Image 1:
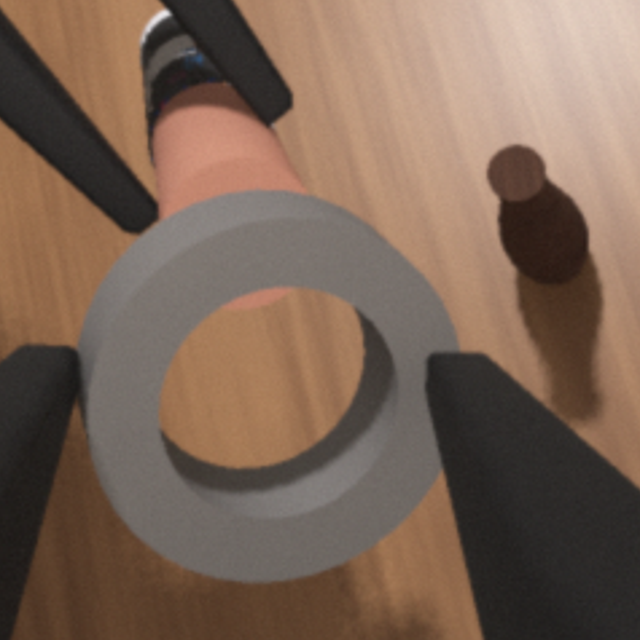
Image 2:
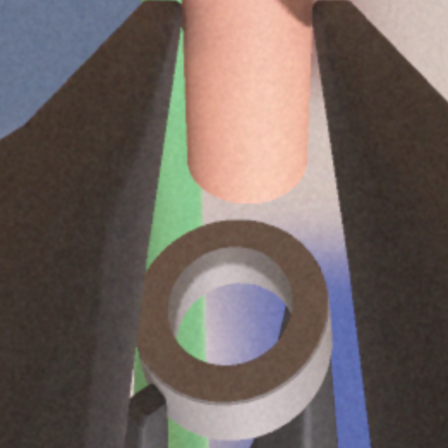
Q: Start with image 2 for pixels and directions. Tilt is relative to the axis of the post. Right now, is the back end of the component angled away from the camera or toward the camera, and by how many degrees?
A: Away from the camera, 5 degrees

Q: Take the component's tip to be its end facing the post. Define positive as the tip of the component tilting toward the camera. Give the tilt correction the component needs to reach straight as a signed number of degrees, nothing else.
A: -5

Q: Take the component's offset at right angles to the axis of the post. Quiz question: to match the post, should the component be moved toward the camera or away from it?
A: Toward it

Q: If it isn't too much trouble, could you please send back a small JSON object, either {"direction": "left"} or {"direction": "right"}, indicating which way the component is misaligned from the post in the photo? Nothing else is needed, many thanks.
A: {"direction": "left"}

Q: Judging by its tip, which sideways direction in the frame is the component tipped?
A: Left
